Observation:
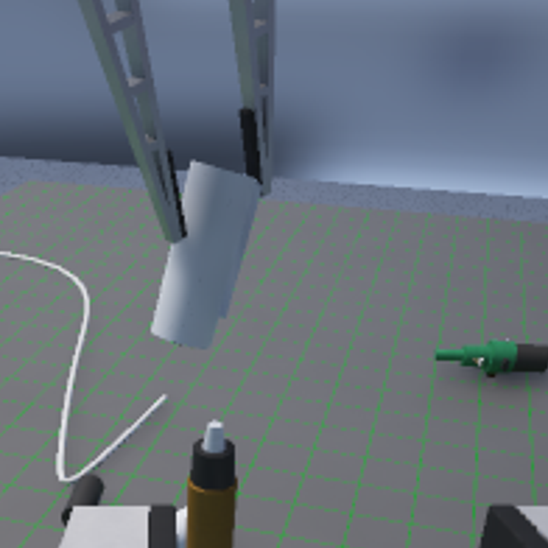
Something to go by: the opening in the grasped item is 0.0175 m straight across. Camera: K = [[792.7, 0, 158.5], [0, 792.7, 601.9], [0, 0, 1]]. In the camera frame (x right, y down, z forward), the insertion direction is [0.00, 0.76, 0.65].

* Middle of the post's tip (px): (215, 424)
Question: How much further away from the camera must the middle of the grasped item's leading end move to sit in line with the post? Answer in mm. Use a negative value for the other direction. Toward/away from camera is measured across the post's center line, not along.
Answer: -19.4
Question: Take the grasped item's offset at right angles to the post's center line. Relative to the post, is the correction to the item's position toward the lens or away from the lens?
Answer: Toward the lens
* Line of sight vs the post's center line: 62 degrees
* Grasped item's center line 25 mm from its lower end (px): (201, 261)
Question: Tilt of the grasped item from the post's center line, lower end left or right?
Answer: Left
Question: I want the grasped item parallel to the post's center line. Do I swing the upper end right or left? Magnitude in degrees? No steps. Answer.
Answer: 14 degrees left
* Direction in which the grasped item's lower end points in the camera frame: [-0.24, 0.84, 0.48]
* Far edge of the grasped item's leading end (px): (180, 333)
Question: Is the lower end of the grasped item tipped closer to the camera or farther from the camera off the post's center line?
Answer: Closer
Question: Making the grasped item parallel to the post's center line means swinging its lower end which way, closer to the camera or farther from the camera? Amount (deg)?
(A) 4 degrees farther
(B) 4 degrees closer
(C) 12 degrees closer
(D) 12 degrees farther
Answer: D
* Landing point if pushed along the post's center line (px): (180, 397)
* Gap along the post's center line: 21.3 mm
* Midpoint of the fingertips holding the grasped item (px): (219, 215)
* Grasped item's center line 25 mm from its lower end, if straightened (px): (182, 262)
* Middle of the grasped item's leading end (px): (181, 339)
